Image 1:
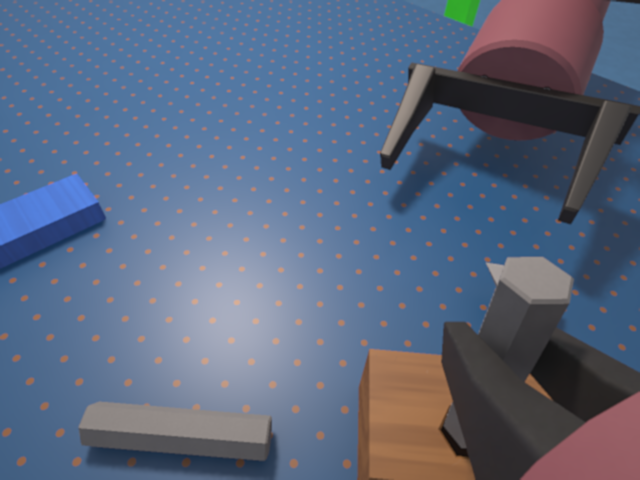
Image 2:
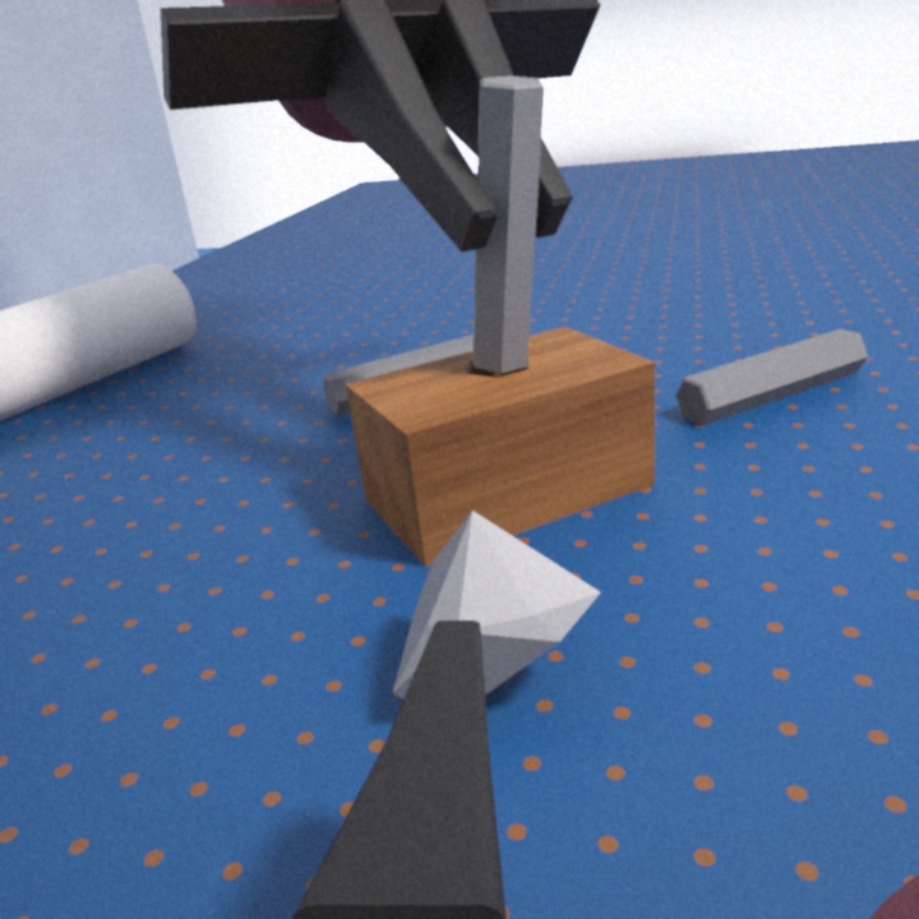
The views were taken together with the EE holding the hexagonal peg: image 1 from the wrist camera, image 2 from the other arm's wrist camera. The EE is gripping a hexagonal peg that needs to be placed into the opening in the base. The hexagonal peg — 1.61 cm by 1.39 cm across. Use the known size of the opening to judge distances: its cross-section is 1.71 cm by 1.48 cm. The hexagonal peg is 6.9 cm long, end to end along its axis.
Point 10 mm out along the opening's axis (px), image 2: (494, 329)
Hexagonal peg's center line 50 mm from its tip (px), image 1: (512, 331)
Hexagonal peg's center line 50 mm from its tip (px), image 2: (507, 168)
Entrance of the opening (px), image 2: (497, 365)

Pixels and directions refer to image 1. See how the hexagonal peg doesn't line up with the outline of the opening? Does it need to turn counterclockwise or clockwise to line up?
clockwise

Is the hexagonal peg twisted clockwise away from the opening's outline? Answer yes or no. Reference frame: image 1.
No
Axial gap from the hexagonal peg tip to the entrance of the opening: 1.3 mm

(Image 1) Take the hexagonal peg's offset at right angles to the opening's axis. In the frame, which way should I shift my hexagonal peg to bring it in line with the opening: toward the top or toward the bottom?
bottom

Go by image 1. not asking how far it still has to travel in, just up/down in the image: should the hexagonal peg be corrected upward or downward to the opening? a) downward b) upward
a
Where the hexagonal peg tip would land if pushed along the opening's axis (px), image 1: (466, 427)

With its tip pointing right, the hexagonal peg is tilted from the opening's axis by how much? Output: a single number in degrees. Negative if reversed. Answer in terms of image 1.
3

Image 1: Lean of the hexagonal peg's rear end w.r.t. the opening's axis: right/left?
Left
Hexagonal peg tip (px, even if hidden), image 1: (468, 426)
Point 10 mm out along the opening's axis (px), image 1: (477, 421)
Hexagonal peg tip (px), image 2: (499, 362)
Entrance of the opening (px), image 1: (467, 431)

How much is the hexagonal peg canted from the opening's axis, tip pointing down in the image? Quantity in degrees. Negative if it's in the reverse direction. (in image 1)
8
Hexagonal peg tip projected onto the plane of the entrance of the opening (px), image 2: (499, 366)

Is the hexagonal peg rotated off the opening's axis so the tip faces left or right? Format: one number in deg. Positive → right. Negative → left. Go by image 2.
-7

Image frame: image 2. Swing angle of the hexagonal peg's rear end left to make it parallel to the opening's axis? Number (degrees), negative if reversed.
7
